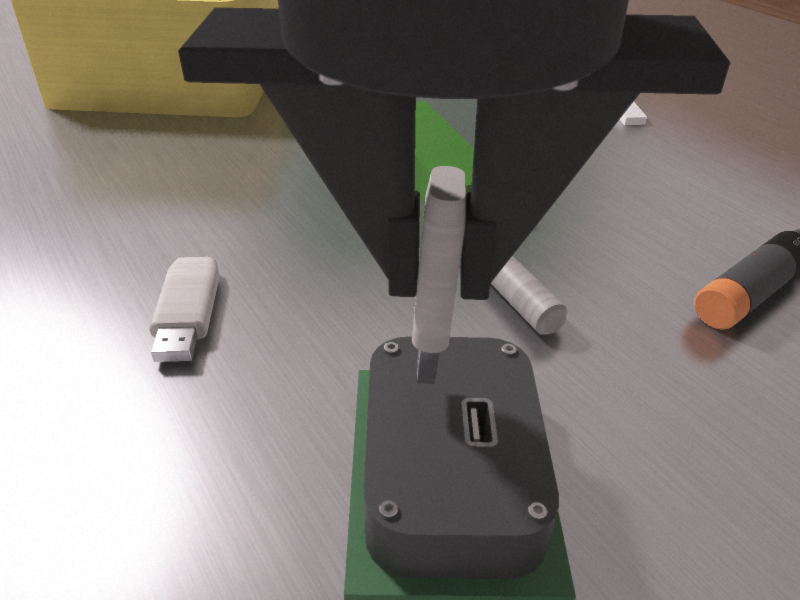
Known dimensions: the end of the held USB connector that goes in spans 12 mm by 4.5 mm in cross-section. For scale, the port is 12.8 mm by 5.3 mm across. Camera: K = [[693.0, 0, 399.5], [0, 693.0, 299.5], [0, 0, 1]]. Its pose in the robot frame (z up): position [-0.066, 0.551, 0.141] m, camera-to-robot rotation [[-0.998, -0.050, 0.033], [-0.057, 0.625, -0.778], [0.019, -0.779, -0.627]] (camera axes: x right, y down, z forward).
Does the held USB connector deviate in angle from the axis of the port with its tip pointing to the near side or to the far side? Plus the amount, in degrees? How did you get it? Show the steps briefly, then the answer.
If it were straight, the held USB connector would be seen about 46° from end-on
It's seen about 48° from end-on
Its upper end leans 48 - 46 = 2° to the far side, so its tip points to the near side
=> near side, 2°
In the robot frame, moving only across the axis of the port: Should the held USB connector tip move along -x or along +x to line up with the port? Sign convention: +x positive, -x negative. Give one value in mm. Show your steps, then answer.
Move right ≈ 13.9 mm, along [-1.00, 0.07, 0.00]
Move to the far side ≈ -7.8 mm, along [-0.07, -1.00, 0.00]
x: 13.9 × -1.0 + -7.8 × -0.07 = -13.4 mm
=> -13.4
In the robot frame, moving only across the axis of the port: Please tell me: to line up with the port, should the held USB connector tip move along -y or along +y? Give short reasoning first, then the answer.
Move right ≈ 13.9 mm, along [-1.00, 0.07, 0.00]
Move to the far side ≈ -7.8 mm, along [-0.07, -1.00, 0.00]
y: 13.9 × 0.07 + -7.8 × -1.0 = 8.8 mm
=> +y
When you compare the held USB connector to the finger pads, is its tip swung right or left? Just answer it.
left
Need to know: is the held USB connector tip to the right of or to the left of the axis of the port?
left
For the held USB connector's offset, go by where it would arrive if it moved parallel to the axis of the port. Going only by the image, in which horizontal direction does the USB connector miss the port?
Leftward
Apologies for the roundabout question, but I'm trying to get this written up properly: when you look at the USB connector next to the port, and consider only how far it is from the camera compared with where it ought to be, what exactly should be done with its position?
Move it closer to the camera
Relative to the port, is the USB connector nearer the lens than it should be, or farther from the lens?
Farther
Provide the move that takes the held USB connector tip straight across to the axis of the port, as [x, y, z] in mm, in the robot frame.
[-13.3, 8.8, 0.0]
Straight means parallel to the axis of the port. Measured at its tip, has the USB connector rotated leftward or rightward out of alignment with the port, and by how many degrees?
Leftward, 2°
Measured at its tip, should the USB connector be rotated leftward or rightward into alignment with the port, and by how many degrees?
Rightward, 2°
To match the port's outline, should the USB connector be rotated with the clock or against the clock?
against
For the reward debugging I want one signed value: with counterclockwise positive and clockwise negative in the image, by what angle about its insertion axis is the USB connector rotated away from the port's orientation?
-4°
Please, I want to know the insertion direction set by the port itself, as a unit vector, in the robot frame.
[0.00, 0.00, -1.00]
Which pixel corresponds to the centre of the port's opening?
[479, 421]
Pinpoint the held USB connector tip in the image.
[426, 367]
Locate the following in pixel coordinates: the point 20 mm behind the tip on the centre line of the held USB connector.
[434, 301]
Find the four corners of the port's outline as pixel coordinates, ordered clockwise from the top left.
[466, 401], [487, 401], [492, 442], [470, 442]
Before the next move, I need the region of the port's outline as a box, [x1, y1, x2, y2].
[466, 401, 492, 442]
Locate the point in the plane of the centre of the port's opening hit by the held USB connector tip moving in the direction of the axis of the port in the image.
[424, 391]
